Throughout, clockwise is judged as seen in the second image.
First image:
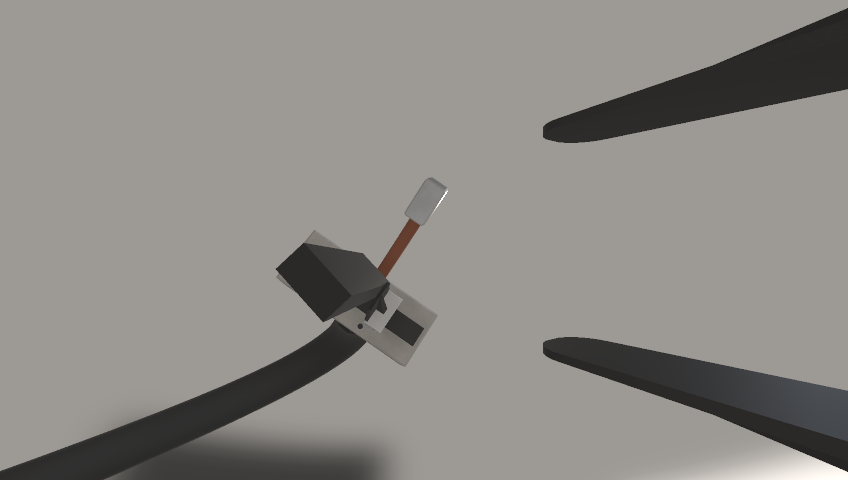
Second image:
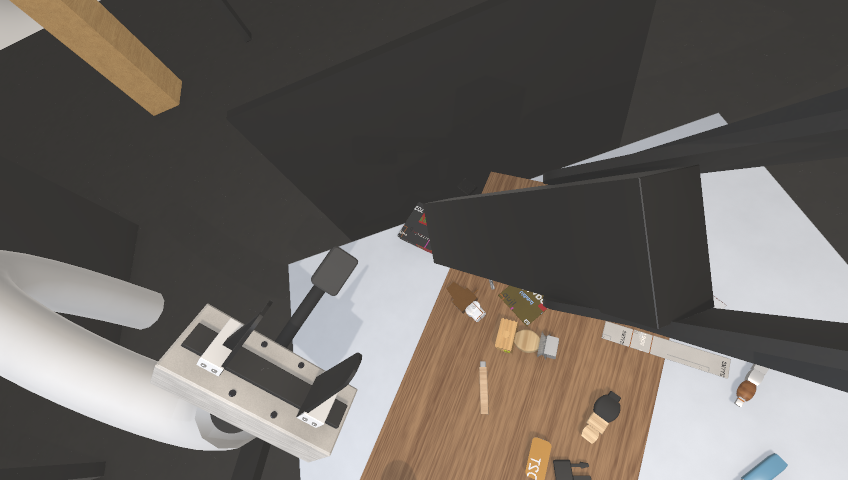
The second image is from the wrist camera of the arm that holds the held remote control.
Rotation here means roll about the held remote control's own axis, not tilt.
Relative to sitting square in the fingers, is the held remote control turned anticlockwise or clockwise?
anticlockwise
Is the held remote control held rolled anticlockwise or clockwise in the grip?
anticlockwise
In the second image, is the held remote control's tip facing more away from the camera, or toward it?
away
